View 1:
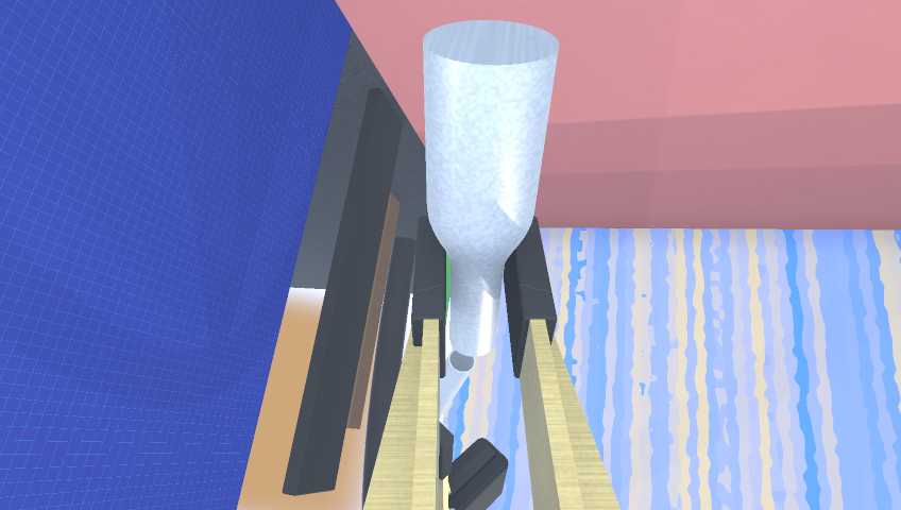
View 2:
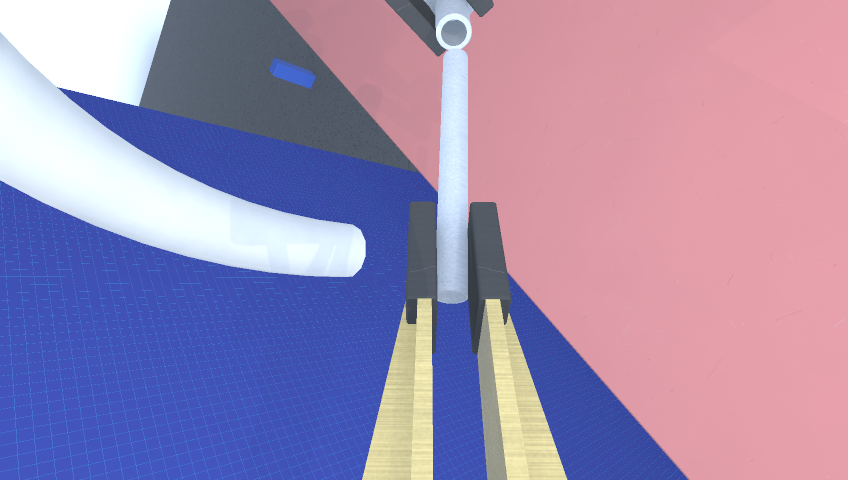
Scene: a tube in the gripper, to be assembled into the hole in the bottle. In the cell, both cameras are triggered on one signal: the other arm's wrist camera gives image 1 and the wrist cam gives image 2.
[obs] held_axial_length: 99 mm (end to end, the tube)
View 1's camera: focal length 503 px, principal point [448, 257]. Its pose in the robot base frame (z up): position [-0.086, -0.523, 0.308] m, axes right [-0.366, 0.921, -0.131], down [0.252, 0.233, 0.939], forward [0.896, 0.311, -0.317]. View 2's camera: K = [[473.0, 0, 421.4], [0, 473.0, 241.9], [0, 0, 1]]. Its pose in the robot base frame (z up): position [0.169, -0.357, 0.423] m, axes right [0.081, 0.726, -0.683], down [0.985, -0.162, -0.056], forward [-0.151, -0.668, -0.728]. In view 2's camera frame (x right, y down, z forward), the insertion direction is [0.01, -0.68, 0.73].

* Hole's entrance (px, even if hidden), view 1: [472, 338]
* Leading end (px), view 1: [461, 359]
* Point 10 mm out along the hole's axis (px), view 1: [471, 358]
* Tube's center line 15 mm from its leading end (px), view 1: [450, 378]
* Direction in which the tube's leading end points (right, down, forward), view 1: [0.24, -0.59, -0.77]
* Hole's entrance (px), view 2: [453, 32]
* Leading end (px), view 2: [455, 58]
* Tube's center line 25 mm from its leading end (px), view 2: [454, 106]
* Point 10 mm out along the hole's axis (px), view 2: [455, 42]
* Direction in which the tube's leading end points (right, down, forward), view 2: [0.05, -0.87, 0.49]
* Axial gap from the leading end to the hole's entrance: 15 mm
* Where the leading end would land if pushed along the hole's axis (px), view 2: [454, 44]
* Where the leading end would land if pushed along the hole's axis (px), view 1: [463, 330]

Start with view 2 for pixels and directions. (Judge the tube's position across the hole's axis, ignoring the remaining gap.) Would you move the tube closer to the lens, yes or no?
Yes

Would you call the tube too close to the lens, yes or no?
No

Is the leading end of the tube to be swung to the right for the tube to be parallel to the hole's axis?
No

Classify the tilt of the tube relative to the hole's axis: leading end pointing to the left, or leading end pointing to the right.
Right

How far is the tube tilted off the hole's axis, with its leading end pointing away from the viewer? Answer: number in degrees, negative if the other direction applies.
-17

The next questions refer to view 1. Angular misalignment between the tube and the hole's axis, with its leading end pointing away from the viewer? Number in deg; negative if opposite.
-11

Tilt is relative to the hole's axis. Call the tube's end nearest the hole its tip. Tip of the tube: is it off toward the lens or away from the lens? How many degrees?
Toward the lens, 11°
